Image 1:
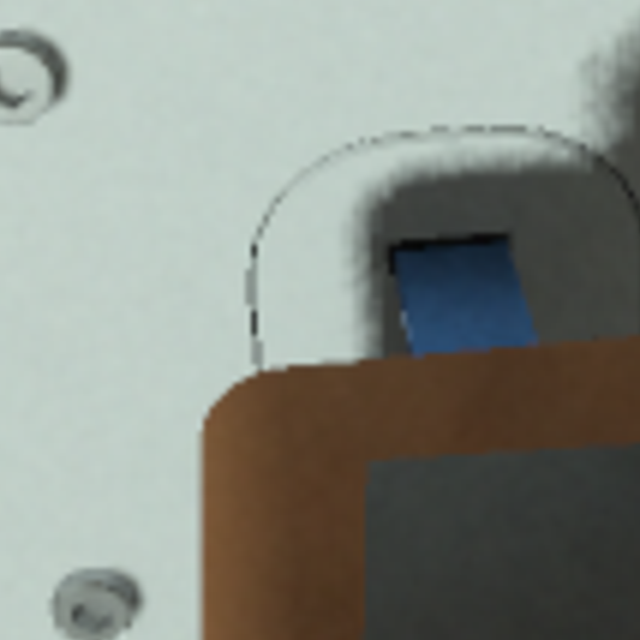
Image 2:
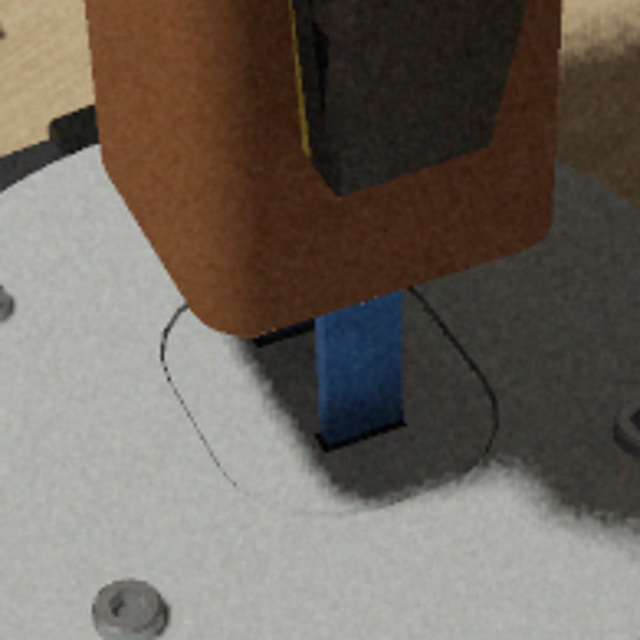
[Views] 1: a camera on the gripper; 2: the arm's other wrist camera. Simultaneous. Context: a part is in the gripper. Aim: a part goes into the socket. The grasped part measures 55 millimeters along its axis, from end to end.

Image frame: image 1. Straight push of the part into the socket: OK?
Yes. It's lined up and straight, so slide it straight in.
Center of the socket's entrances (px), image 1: (453, 349)
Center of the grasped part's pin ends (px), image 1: (454, 351)
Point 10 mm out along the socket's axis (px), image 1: (477, 454)
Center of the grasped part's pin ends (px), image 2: (325, 376)
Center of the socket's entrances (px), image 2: (324, 377)
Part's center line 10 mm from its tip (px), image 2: (322, 280)
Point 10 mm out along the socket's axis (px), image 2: (321, 281)
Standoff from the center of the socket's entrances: 0 mm
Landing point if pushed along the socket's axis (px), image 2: (325, 377)
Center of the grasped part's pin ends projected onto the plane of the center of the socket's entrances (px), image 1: (454, 350)
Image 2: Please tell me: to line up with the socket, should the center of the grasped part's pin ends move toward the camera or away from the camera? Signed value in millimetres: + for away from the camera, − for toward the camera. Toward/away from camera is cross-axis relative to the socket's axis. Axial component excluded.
0
